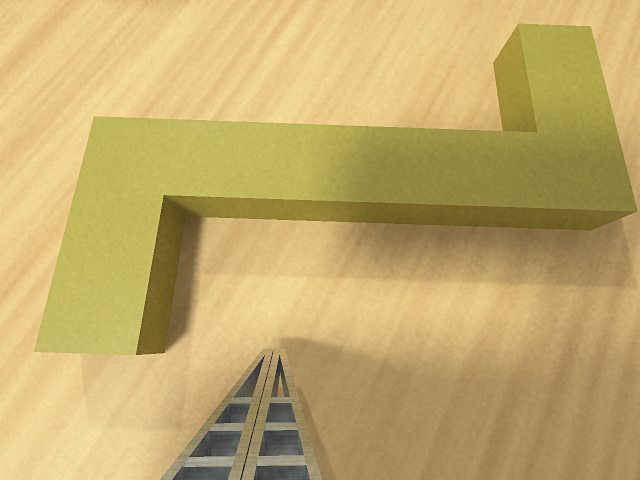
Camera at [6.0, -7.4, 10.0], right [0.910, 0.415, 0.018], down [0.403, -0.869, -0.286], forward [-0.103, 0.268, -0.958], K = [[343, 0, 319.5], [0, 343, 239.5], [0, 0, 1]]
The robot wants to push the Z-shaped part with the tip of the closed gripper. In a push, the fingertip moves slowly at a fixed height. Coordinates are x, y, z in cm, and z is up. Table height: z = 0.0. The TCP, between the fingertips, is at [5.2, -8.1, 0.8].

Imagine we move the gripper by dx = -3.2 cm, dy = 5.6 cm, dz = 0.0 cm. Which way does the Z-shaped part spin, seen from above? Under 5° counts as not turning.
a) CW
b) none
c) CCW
a
